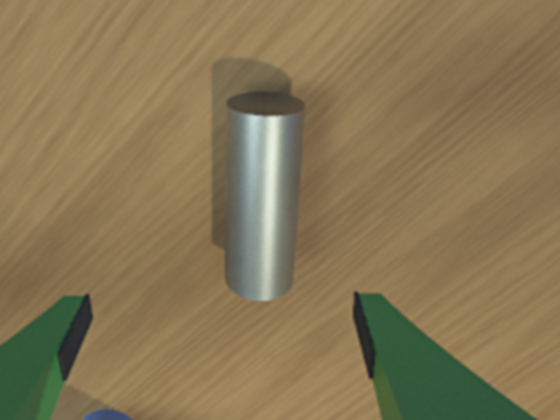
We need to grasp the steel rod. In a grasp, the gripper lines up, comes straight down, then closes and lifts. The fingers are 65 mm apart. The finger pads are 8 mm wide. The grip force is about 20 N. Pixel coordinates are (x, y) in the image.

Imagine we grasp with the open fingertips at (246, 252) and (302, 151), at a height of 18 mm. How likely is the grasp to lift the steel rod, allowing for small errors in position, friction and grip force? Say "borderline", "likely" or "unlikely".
unlikely
